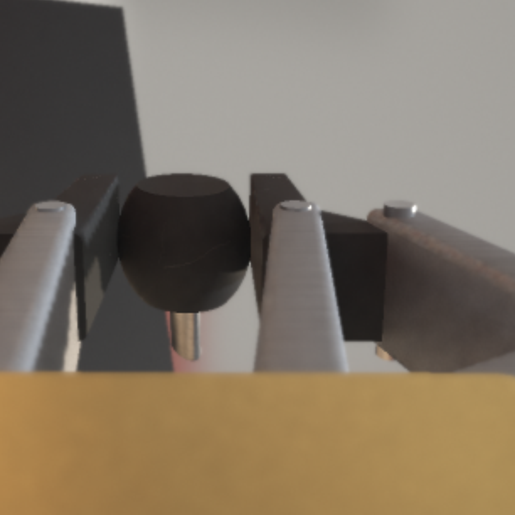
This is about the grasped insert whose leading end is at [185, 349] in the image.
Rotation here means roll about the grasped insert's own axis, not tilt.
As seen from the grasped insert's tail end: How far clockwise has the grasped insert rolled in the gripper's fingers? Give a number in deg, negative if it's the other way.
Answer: -24.3
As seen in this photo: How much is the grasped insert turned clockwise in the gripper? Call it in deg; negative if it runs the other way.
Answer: -24.3
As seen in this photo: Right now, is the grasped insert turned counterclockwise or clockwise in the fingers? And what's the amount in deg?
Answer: 24.3° counterclockwise
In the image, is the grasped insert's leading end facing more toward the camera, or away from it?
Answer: Away
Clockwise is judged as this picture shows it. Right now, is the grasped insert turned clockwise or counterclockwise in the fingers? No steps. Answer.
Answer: Counterclockwise
